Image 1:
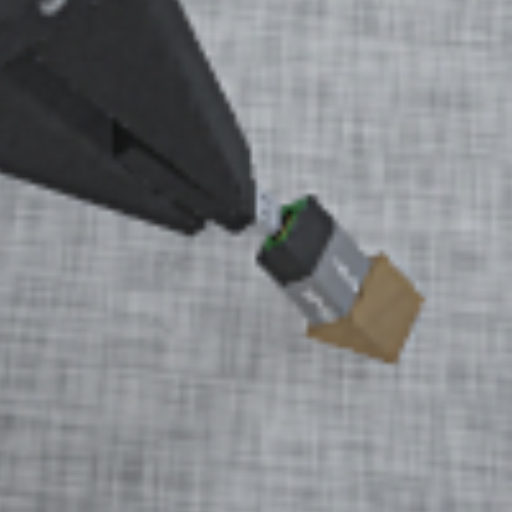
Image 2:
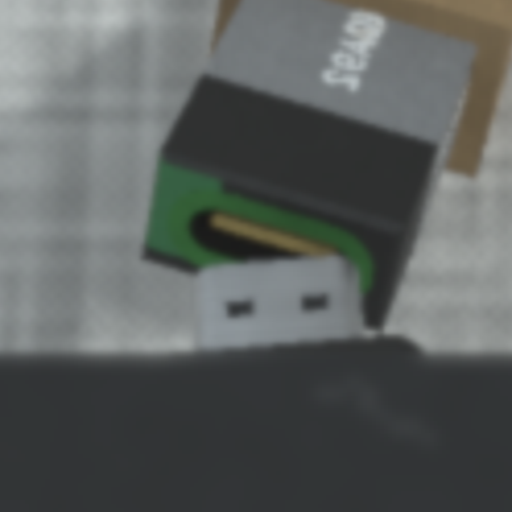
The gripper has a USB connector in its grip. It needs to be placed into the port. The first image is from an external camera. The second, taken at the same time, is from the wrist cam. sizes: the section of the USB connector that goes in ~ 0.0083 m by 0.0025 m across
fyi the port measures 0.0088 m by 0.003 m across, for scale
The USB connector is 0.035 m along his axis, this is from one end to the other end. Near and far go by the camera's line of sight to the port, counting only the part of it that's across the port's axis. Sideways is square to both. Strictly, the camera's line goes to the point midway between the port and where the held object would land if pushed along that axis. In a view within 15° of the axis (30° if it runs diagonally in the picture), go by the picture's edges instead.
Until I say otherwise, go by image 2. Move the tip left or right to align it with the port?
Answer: left

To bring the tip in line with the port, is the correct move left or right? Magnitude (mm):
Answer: 1 mm left

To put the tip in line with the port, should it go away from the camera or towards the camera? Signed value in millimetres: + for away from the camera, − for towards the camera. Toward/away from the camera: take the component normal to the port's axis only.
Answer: 1

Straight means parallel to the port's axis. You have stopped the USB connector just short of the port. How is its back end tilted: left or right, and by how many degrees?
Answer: Right, 19°

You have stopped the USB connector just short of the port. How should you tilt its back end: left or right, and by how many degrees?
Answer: Left, 19°

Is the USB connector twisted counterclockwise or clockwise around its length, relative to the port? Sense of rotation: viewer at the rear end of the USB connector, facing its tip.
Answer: counterclockwise

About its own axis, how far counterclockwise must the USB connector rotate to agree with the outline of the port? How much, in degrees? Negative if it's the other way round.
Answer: -11

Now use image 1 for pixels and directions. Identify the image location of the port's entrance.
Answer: (282, 225)

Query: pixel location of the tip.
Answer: (274, 217)

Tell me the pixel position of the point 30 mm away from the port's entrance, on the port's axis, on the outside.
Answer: (171, 100)

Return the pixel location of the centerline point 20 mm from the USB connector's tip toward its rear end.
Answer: (188, 166)

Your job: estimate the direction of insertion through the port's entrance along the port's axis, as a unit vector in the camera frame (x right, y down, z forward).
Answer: [0.66, 0.68, 0.31]

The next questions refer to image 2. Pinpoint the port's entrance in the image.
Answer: (269, 247)

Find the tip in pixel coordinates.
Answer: (275, 275)

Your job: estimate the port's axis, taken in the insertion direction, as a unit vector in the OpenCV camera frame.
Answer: [0.22, -0.45, 0.86]

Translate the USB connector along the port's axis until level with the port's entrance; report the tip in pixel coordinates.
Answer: (290, 242)

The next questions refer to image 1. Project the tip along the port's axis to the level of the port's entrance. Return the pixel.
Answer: (283, 228)

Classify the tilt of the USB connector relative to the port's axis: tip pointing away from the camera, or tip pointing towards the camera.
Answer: away

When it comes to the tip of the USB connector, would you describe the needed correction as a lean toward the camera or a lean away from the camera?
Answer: Toward
